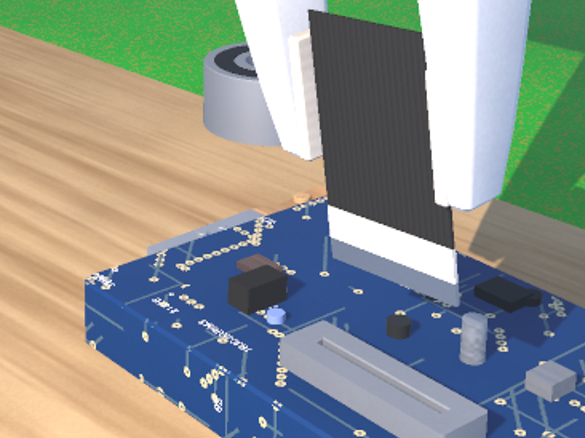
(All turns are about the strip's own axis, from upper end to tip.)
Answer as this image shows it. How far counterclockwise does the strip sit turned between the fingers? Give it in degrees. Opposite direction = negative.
0
